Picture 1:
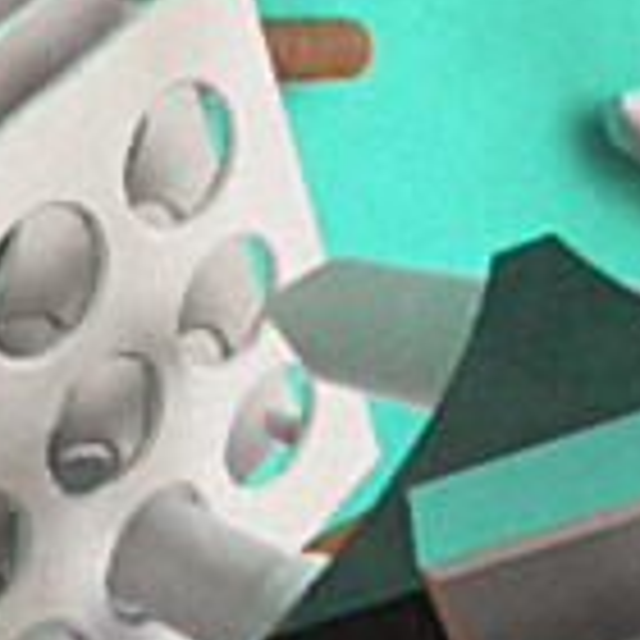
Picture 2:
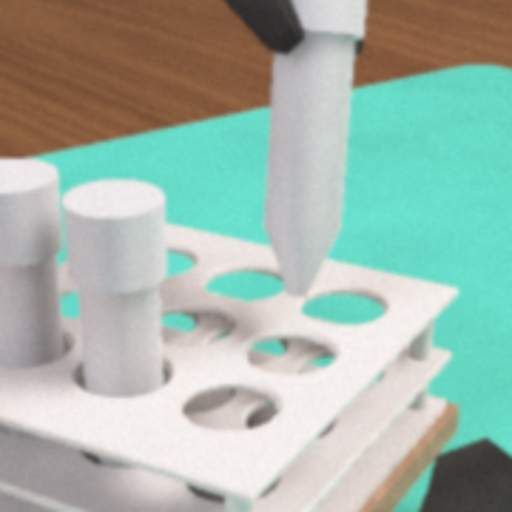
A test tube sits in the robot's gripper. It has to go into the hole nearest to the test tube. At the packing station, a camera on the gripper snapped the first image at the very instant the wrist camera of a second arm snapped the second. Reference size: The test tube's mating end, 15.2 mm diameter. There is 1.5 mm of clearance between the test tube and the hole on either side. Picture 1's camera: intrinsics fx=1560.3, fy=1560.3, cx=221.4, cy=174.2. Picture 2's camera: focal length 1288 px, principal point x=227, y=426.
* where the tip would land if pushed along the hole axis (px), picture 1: x=216, y=282
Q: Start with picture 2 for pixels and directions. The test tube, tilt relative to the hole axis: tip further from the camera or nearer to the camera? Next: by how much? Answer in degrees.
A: nearer, 19 degrees
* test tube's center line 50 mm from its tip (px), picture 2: x=315, y=35
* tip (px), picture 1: x=276, y=306
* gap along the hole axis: 9.9 mm
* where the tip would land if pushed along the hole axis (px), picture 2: x=296, y=340
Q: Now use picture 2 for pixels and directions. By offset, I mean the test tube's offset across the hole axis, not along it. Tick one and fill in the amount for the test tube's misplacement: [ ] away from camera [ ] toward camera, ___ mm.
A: Away from camera, 4.8 mm
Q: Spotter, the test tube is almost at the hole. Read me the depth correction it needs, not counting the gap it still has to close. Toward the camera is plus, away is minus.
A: +4.8 mm
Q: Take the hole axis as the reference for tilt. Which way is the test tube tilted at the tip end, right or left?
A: Left
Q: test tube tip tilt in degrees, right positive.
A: -3
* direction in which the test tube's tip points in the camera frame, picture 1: [-0.55, -0.05, 0.83]
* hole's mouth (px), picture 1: x=230, y=304
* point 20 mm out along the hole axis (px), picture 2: x=292, y=259
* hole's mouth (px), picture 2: x=290, y=351
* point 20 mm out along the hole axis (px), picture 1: x=354, y=353
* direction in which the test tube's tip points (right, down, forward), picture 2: [-0.06, 0.98, 0.21]
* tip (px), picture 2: x=297, y=295
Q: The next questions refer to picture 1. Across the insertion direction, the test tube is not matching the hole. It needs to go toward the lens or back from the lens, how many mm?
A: Back from the lens, 4.5 mm.
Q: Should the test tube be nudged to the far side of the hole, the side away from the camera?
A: Yes
